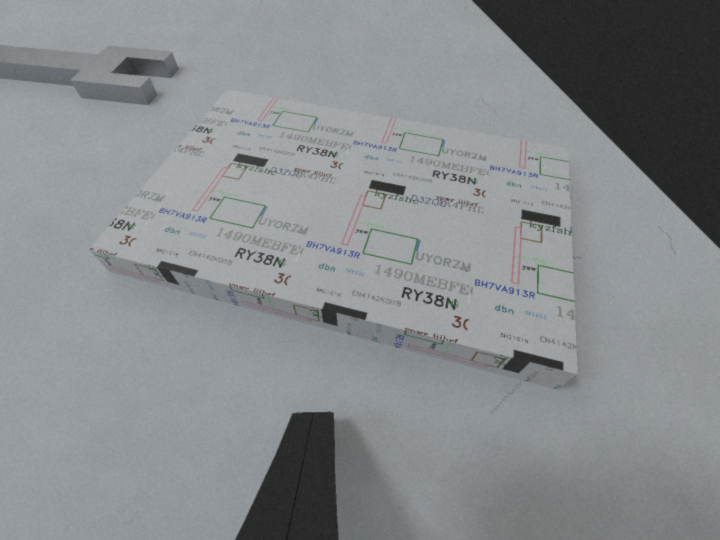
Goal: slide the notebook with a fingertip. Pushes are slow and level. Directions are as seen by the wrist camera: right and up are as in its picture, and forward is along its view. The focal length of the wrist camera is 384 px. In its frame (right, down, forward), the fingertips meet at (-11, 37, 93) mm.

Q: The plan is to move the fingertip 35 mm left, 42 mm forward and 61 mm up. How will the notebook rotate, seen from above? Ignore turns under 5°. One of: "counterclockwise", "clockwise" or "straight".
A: clockwise

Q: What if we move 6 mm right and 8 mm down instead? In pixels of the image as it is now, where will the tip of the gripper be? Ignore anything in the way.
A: (337, 456)

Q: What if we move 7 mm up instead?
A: (314, 393)
